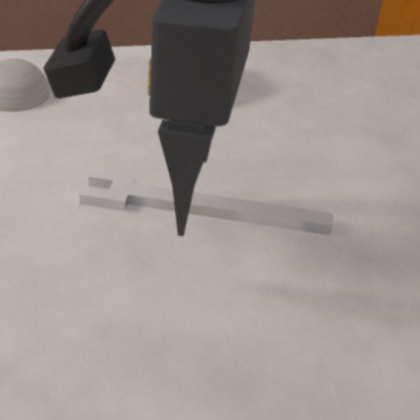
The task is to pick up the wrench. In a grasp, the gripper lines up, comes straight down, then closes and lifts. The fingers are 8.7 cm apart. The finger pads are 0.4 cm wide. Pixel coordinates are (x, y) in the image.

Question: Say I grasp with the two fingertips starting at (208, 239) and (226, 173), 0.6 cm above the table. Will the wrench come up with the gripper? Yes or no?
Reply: Yes
